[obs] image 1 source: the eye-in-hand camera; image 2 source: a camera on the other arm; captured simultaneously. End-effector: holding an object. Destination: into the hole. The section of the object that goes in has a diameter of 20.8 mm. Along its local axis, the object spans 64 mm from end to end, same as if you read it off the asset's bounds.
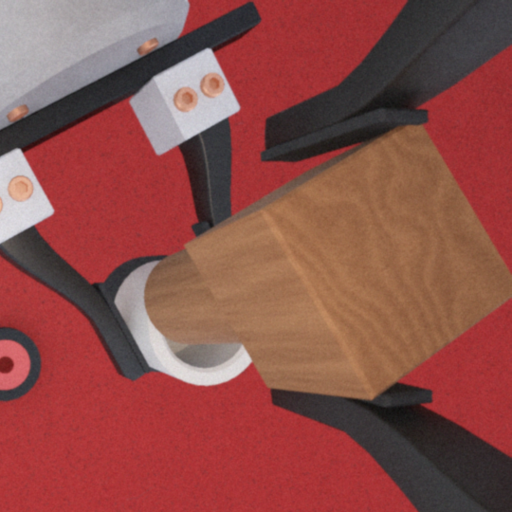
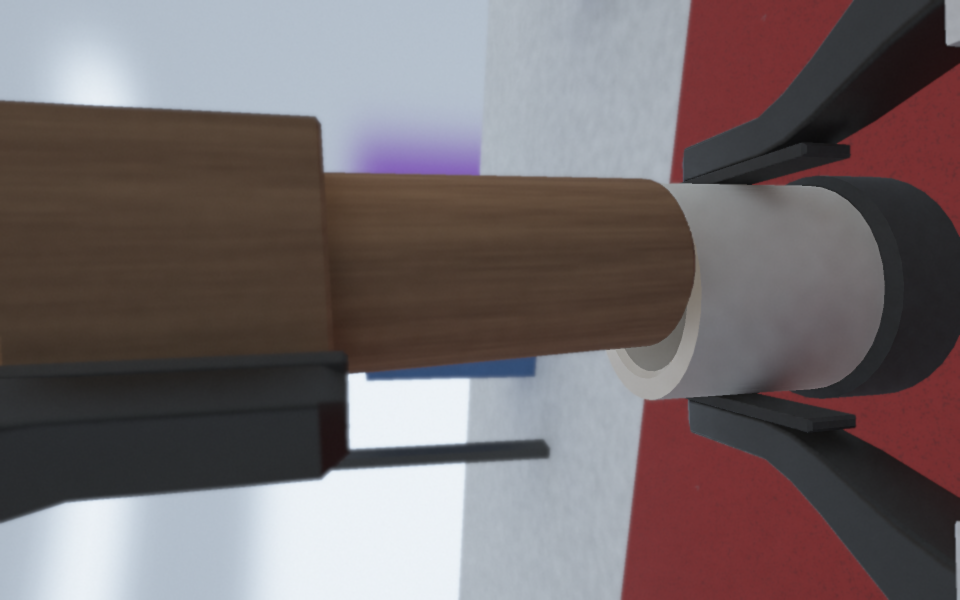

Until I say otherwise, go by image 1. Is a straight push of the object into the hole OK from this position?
Not yet. Swing the object's back end 7° toward the bottom of the picture and 3° further from the camera, pivoting on its tip. Move the object 4.5 mm toward the bottom of the picture and 8.0 mm further from the camera. Then push it straight in.
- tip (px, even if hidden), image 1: (185, 298)
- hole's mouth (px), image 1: (208, 321)
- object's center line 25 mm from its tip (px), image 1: (238, 286)
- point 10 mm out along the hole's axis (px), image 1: (230, 325)
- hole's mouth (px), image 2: (639, 291)
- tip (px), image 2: (648, 262)
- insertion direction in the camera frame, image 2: [0.98, -0.03, 0.22]
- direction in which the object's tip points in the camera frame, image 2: [0.94, -0.05, 0.35]
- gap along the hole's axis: 3.1 mm
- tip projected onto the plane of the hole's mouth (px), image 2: (671, 262)
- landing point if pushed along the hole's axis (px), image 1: (179, 298)
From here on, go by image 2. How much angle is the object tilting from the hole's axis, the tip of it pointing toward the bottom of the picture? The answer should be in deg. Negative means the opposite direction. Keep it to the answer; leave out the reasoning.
-1
